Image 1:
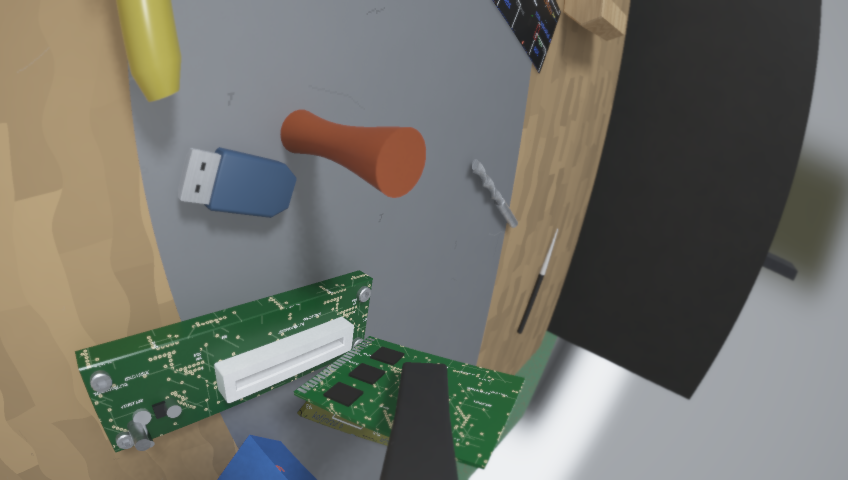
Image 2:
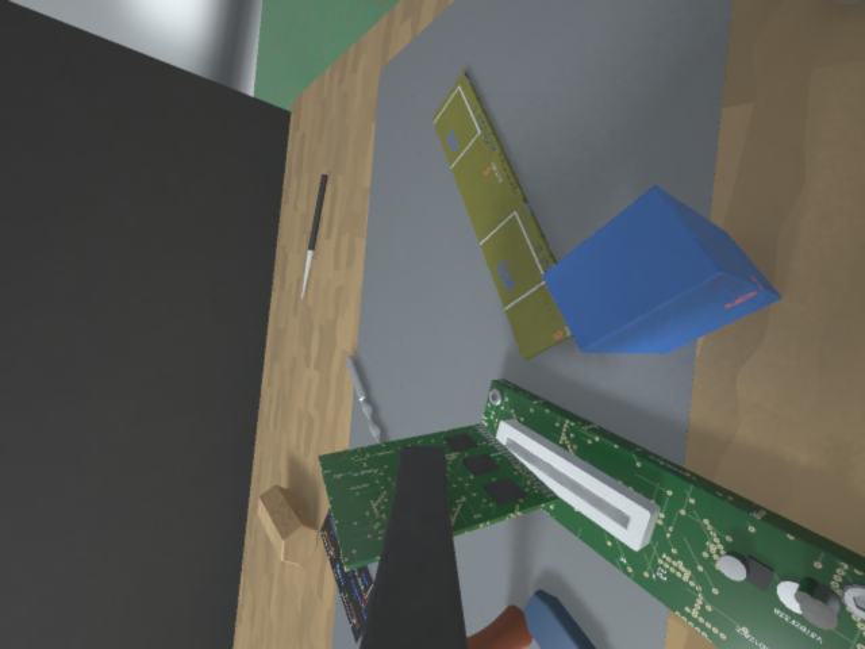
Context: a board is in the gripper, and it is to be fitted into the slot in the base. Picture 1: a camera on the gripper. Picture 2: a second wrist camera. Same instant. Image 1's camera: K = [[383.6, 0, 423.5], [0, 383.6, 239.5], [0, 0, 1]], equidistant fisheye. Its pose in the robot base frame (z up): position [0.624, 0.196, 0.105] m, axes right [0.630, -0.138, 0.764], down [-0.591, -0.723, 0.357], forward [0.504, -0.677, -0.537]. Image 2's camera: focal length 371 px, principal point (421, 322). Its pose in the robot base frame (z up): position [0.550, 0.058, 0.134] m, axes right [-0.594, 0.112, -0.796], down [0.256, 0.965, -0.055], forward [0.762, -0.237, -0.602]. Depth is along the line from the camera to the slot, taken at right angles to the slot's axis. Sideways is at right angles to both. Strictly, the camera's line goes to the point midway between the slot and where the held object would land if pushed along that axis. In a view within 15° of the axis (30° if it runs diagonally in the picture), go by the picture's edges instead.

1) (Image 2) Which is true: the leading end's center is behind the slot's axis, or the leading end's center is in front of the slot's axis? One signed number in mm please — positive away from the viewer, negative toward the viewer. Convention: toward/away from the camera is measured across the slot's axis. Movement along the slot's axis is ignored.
9
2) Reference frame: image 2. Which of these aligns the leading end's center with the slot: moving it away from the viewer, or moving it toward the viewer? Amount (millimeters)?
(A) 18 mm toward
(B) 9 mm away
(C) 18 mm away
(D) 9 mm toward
D
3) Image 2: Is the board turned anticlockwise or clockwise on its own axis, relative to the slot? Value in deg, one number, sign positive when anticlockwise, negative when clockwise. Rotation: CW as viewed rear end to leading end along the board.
0.0
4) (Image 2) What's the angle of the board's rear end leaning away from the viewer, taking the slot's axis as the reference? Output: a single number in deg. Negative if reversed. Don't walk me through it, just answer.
16.1
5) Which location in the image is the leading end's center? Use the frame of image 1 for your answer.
(335, 362)
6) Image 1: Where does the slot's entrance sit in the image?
(294, 362)
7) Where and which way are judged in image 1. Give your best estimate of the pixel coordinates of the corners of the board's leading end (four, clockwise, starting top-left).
(294, 390), (368, 336), (368, 339), (294, 394)
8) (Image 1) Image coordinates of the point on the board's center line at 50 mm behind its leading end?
(461, 405)
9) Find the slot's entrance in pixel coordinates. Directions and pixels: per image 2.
(557, 475)
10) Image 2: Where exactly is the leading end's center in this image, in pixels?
(514, 456)
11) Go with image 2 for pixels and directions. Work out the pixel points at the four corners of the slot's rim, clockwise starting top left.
(506, 436), (629, 516), (626, 527), (504, 444)
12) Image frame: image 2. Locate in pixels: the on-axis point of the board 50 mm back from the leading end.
(380, 490)
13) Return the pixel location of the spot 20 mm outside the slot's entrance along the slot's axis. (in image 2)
(520, 487)
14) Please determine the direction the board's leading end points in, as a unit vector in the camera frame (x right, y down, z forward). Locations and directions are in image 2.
[0.92, -0.07, 0.38]
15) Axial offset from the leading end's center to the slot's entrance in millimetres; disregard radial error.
8 mm
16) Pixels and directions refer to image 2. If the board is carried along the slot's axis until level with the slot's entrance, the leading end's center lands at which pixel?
(527, 453)
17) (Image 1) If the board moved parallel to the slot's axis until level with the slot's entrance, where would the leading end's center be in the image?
(322, 351)
